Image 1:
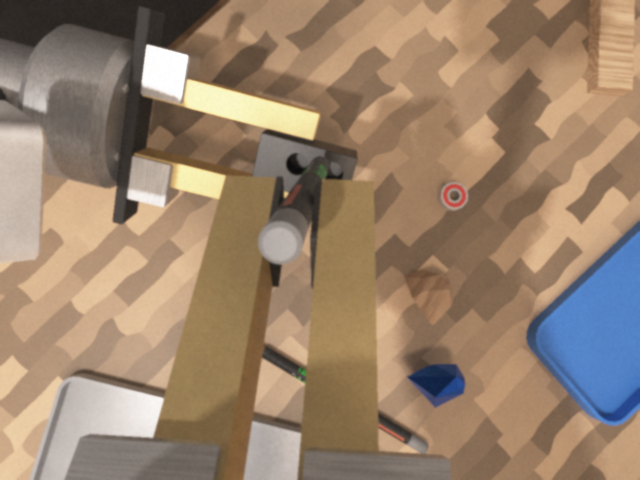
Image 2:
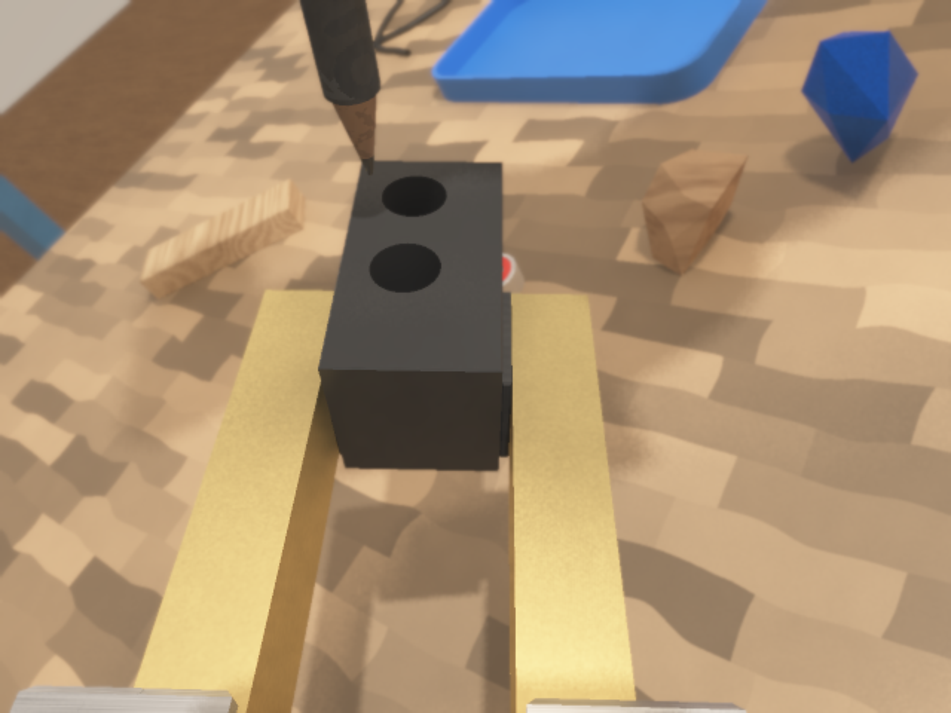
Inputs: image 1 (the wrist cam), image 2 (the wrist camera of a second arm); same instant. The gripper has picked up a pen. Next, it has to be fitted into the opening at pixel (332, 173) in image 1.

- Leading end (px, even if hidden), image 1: (321, 162)
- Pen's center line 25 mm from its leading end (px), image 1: (318, 168)
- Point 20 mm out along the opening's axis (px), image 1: (330, 181)
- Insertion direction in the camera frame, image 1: [0.05, -0.32, 0.95]
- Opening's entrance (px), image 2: (414, 195)
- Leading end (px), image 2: (370, 173)
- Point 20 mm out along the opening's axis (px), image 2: (405, 91)
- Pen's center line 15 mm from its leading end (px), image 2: (352, 88)
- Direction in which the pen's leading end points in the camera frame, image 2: [0.07, 0.62, 0.78]
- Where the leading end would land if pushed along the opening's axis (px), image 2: (376, 219)
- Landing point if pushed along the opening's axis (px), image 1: (322, 159)
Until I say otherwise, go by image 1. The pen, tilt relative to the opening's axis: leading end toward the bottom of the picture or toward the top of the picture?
Down
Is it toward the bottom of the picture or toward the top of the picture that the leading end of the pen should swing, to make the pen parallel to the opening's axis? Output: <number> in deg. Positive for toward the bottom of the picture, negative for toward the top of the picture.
-4
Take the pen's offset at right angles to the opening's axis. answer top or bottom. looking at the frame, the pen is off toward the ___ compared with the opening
top
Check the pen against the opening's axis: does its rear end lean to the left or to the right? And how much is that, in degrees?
0 degrees
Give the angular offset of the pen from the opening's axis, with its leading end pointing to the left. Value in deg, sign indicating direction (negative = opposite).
0
